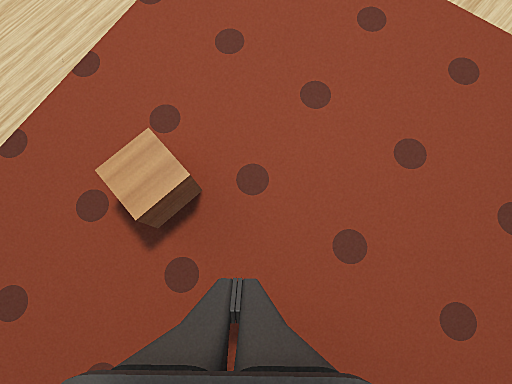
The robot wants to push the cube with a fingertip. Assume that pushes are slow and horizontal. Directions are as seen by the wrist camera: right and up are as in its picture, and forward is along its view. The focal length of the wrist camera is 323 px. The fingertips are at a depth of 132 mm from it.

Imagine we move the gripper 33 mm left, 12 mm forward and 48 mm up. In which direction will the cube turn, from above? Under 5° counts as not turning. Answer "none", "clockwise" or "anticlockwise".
anticlockwise

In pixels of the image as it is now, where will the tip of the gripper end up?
(166, 169)

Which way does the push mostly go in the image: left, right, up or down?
up

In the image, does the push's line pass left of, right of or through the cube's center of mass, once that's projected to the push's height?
Right of it
